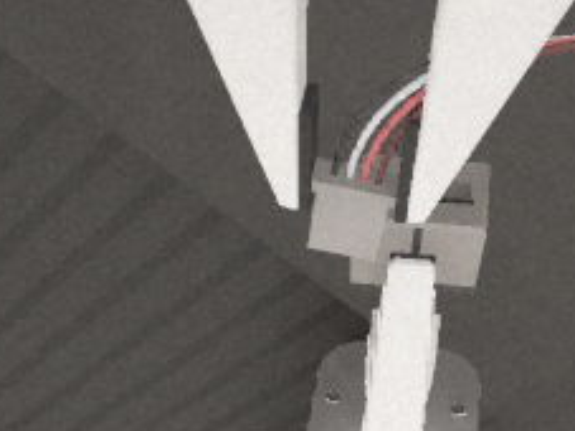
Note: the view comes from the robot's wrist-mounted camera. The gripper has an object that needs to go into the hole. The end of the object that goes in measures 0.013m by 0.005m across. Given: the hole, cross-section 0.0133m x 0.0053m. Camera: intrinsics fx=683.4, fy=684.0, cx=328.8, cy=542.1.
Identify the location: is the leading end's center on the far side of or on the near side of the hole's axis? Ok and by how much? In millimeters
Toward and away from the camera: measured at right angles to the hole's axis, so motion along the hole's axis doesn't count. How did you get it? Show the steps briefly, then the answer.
Leading end at (343, 245), hole at (438, 188)
Gap along the axis ≈ 2.0 mm
Pushed straight in, it lands at (343, 254)
Its miss has a component of 70.6 px to the near side
Scale that way ≈ 3.47 px/mm
Offset = 70.6 / 3.47 = 20.3 mm
Answer: near side, 20.3 mm
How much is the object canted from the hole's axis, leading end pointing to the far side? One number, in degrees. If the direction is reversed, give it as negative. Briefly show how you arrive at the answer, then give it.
If it were straight, the object would be seen about 50° from end-on
It's seen about 45° from end-on
Its rear end leans 50 - 45 = 5° to the near side, so its leading end points to the far side
Answer: 5
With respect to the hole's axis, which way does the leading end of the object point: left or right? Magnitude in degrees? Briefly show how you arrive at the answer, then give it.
Leading end at (343, 245)
10 mm back along its center line: (351, 202)
If it were straight, that would be at (343, 198)
The difference has a component of 8.5 px right
At about 5.67 px/mm, that's 8.5 / 5.67 = 1.5 mm
Its rear end leans asin(1.5 / 10) = 9° that way, so its leading end points left
Answer: left, 9°
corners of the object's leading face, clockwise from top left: (311, 228), (378, 242), (375, 262), (307, 248)
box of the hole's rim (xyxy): [404, 177, 471, 200]
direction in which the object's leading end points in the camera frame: [-0.13, 0.35, 0.93]
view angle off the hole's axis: 54°
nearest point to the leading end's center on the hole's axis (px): (439, 179)
